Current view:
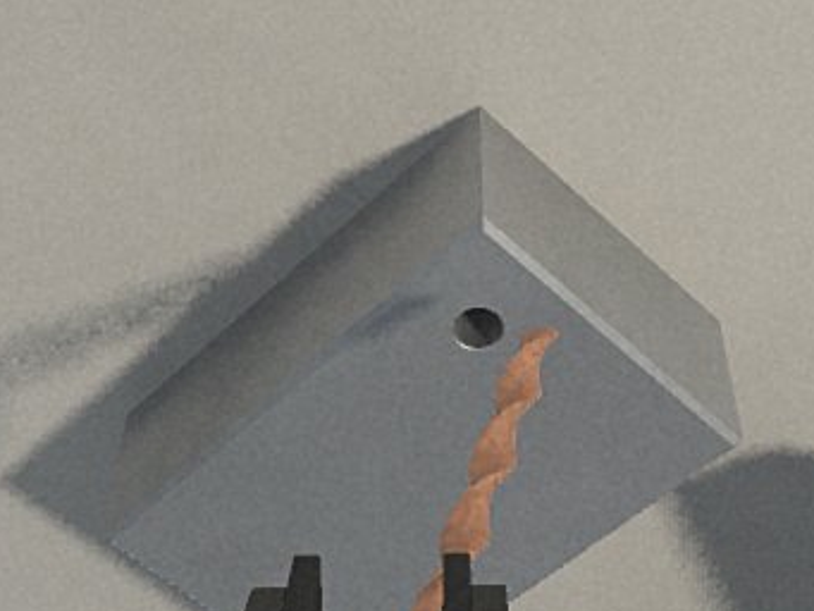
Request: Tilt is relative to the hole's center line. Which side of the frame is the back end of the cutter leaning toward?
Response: Left

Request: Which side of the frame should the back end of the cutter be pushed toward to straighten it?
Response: Right

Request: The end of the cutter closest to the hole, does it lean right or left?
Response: It leans right.

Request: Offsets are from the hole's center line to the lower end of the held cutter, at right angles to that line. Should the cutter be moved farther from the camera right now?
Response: Yes

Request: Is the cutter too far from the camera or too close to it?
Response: Too close to the camera, by 8.1 mm.

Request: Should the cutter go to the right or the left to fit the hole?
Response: It should go to the left.
